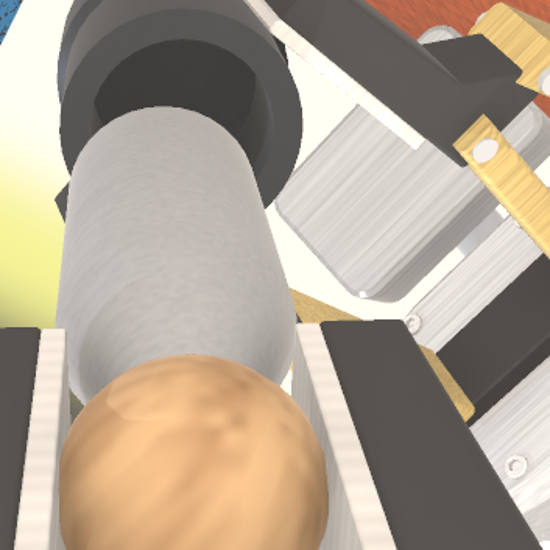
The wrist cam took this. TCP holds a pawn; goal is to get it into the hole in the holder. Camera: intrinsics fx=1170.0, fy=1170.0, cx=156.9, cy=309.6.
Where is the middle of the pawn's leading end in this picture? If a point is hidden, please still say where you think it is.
(162, 196)

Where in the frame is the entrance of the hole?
(181, 131)

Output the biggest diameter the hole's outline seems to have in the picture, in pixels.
185

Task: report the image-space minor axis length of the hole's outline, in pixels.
176

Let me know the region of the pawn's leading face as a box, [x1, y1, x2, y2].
[72, 109, 250, 277]

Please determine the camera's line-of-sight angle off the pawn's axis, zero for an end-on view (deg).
20.8

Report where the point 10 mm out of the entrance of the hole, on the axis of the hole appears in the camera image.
(185, 154)

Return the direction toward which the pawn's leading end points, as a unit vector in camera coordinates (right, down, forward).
[-0.03, -0.44, 0.90]

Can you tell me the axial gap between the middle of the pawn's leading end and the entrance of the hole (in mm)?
10

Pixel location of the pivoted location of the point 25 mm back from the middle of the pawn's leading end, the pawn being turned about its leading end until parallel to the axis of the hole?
(169, 274)

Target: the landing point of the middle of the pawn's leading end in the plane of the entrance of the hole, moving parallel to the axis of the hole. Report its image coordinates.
(159, 170)

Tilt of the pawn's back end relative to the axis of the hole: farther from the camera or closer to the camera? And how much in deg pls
0.3 degrees closer

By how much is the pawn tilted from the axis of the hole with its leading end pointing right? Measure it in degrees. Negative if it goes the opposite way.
0.0

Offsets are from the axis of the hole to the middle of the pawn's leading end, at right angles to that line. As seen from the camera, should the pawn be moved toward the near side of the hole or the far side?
near

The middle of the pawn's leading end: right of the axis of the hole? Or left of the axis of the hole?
Left

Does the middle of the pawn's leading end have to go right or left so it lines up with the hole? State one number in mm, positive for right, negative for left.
4

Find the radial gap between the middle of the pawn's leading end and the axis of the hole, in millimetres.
6
